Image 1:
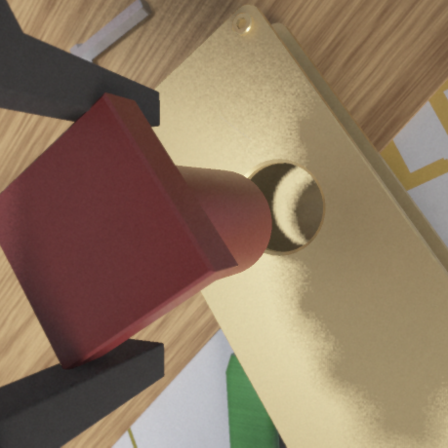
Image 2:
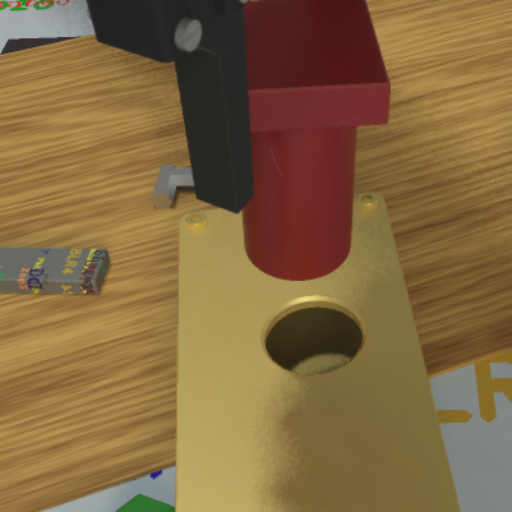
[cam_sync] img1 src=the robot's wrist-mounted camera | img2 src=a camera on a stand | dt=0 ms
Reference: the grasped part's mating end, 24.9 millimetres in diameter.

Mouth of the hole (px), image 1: [276, 207]
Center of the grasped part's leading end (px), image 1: [220, 223]
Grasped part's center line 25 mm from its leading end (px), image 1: [170, 228]
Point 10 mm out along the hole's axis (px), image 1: [262, 207]
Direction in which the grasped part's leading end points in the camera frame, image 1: [0.51, -0.03, 0.86]
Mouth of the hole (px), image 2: [313, 333]
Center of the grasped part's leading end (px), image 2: [297, 241]
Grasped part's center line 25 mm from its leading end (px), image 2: [297, 158]
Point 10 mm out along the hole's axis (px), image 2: [310, 307]
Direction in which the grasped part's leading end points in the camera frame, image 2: [-0.03, 0.69, 0.72]
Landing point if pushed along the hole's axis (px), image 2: [308, 342]
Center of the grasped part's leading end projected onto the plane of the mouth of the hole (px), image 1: [278, 218]
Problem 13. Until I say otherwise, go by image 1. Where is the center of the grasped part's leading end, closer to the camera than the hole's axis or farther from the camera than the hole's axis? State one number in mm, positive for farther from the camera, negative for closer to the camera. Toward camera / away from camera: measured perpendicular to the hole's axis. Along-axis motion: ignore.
0
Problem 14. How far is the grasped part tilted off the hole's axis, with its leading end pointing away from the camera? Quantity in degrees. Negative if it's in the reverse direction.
+5
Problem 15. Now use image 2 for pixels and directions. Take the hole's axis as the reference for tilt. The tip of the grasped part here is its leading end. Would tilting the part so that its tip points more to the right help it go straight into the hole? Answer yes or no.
yes
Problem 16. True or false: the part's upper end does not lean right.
false
